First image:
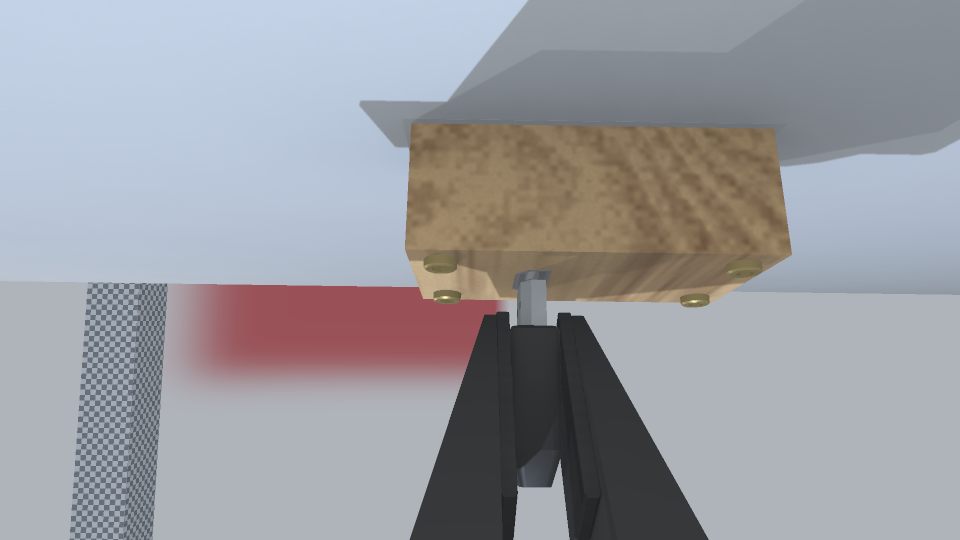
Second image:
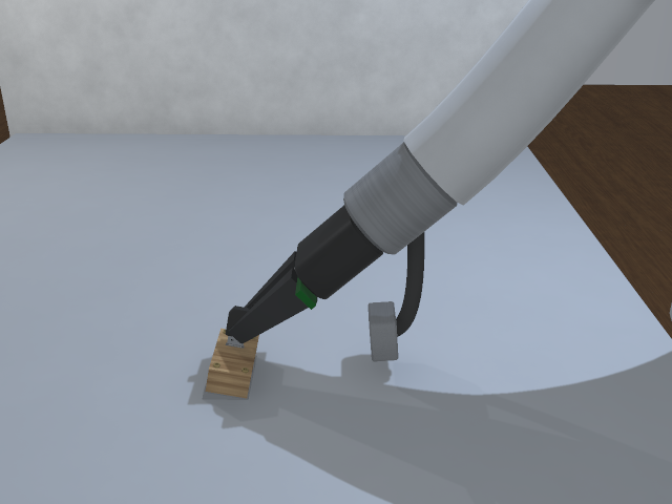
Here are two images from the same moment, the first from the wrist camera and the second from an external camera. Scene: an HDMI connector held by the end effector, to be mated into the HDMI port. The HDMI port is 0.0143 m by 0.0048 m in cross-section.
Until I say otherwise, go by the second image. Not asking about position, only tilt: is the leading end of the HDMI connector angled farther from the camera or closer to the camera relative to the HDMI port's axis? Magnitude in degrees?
0°
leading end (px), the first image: (530, 288)
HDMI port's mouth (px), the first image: (530, 281)
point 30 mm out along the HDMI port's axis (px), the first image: (532, 443)
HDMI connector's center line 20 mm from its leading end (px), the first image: (531, 394)
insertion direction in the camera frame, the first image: [0.01, -0.96, 0.28]
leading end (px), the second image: (235, 343)
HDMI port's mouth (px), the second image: (235, 344)
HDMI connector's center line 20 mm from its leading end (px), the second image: (238, 324)
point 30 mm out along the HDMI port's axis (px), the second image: (240, 315)
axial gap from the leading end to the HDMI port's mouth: 1.3 mm
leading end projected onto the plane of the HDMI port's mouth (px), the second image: (235, 344)
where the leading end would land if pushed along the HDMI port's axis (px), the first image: (530, 281)
